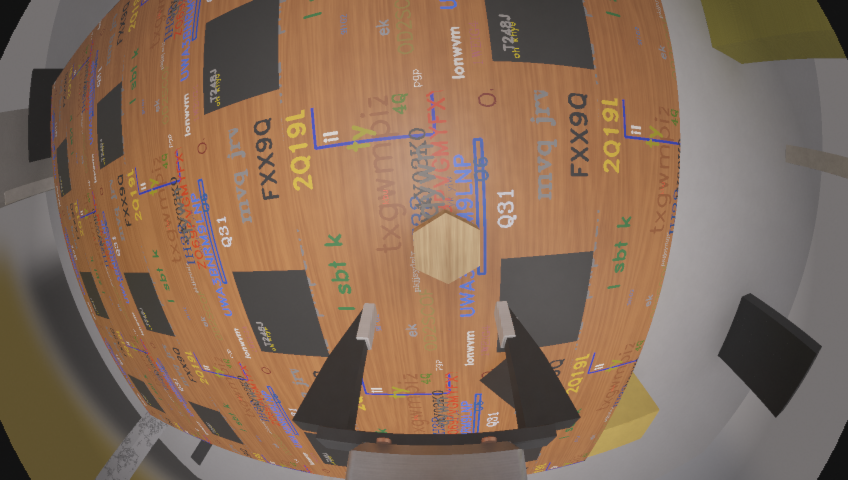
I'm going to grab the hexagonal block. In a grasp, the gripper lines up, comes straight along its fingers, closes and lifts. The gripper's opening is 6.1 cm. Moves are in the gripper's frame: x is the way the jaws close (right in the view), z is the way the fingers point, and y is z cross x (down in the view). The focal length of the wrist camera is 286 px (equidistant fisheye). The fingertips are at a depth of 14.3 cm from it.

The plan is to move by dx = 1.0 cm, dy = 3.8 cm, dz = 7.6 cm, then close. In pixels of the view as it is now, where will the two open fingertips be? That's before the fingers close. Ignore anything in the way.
(409, 272) and (485, 270)

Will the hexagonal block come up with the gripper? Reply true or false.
false

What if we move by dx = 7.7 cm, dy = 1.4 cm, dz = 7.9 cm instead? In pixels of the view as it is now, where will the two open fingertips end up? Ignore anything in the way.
(495, 243) and (566, 242)

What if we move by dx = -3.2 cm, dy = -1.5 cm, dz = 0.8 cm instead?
(317, 276) and (433, 277)

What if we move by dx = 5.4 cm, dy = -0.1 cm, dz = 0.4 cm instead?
(480, 301) and (583, 294)

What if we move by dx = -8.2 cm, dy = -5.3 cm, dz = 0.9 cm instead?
(220, 218) and (319, 212)

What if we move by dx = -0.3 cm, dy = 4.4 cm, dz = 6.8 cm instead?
(393, 283) and (470, 282)

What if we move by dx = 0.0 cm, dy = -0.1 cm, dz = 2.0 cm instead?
(381, 282) and (489, 280)

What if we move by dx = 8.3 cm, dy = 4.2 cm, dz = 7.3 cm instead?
(500, 276) and (567, 273)
